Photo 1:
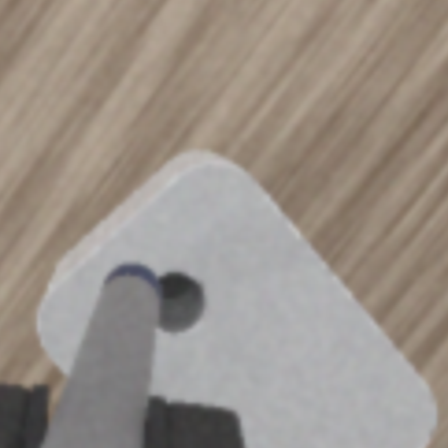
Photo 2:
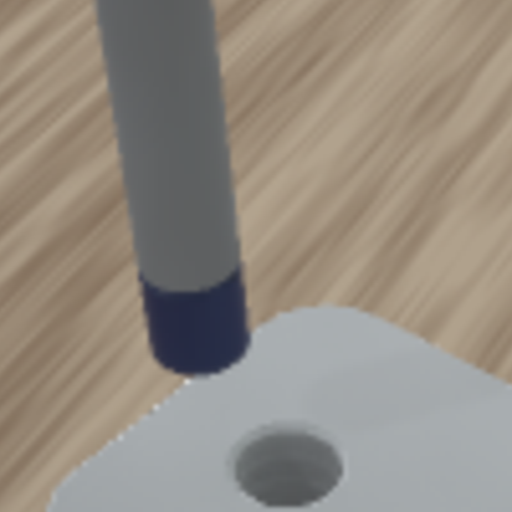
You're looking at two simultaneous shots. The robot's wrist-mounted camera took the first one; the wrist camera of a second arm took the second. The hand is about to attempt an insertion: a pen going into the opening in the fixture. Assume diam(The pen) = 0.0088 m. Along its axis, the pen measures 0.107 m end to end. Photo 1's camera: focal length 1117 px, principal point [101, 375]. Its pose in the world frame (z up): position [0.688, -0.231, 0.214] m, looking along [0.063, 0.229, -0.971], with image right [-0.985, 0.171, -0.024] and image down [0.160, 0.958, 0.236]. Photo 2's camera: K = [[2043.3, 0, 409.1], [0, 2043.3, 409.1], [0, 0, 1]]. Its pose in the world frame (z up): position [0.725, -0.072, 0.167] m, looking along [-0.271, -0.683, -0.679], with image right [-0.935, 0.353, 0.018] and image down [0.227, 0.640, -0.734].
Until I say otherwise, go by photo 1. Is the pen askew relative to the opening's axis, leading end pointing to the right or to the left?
Right
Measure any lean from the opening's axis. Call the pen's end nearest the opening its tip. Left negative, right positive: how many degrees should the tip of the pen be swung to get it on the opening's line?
-3°
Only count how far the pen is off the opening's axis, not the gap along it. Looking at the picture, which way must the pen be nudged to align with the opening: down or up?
Down
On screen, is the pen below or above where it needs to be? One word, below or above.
above
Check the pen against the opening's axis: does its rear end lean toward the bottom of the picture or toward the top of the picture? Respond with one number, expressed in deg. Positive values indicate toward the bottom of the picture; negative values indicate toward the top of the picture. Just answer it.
+2
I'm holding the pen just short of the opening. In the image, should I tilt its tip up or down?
Down
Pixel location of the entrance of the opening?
[174, 303]
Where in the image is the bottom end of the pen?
[132, 290]
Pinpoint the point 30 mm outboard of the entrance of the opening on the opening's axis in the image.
[183, 343]
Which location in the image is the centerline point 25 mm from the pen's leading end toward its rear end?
[122, 330]
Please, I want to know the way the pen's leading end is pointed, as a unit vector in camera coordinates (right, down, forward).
[0.08, -0.27, 0.96]
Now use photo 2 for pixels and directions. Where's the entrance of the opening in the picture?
[288, 463]
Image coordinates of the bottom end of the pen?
[201, 349]
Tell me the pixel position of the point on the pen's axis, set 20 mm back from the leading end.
[177, 170]
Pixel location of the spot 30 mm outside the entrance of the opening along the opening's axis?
[280, 197]
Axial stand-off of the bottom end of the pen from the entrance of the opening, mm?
11.4 mm
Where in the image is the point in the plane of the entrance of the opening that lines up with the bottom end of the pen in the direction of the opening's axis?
[207, 443]
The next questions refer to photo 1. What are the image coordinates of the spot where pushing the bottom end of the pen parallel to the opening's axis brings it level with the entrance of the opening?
[132, 279]
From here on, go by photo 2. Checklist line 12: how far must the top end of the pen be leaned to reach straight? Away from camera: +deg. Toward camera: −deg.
3°
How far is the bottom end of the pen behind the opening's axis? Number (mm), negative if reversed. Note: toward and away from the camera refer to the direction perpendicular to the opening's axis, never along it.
+3.2
